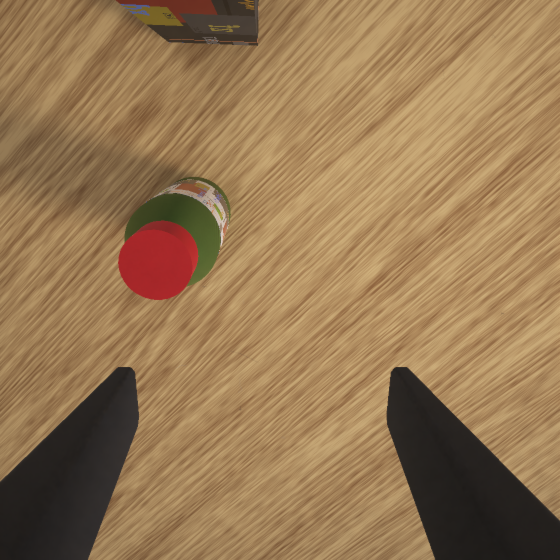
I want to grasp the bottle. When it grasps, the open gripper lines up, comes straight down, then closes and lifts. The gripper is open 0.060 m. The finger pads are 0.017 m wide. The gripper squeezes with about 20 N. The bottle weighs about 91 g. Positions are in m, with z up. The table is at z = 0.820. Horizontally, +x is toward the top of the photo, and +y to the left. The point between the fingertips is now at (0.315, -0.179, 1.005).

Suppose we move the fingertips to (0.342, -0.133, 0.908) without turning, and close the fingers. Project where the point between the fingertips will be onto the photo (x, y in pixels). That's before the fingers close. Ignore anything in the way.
(152, 208)

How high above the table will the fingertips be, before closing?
0.088 m

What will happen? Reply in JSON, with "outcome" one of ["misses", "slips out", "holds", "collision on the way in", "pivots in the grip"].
{"outcome": "slips out"}

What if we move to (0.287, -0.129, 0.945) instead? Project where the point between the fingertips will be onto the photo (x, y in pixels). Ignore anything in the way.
(132, 373)

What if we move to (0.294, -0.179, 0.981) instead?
(264, 409)
